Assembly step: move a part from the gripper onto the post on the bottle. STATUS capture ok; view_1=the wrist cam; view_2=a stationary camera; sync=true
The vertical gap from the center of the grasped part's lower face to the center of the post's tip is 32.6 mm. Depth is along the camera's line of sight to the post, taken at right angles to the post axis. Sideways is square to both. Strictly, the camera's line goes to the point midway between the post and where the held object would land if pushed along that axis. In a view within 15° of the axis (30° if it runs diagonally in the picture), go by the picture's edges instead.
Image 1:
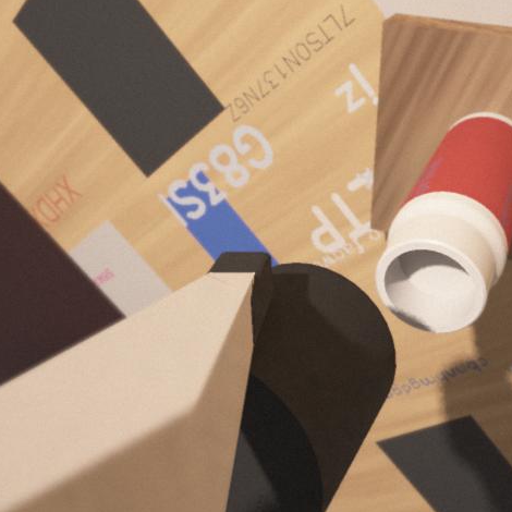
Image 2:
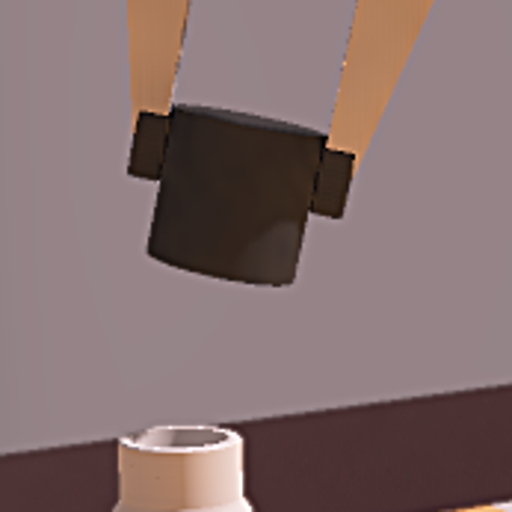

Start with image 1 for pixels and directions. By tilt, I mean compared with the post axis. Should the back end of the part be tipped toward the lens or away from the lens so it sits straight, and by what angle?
Away from the lens, 12.6°

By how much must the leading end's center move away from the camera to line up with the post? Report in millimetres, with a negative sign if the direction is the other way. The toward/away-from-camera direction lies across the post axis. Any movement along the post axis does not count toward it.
2.5

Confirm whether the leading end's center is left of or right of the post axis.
left

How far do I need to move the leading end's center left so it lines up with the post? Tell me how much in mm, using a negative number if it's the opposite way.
-14.9

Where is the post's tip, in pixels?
(428, 289)

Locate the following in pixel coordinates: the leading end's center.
(309, 347)

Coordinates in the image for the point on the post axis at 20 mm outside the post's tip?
(402, 350)

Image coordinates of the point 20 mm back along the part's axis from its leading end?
(250, 413)

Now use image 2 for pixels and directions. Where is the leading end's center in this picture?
(219, 267)

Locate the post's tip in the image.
(179, 437)

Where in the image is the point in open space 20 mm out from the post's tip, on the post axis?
(175, 338)

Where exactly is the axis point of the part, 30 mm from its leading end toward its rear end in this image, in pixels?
(249, 123)

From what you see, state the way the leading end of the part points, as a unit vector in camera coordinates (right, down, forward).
[-0.18, 0.98, 0.12]

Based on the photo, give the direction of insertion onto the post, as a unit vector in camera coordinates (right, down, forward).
[0.04, 1.00, 0.07]

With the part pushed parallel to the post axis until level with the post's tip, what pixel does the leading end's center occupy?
(224, 425)

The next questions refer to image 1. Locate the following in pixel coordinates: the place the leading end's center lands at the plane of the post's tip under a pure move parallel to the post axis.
(371, 249)

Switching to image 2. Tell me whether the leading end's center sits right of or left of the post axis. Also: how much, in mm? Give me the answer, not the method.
right, 9.3 mm

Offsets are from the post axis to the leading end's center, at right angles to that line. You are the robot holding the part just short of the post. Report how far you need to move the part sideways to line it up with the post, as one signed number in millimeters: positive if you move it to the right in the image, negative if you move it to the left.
-9.3 mm

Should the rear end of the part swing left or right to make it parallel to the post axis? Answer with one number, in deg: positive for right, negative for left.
-13.3

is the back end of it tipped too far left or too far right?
right
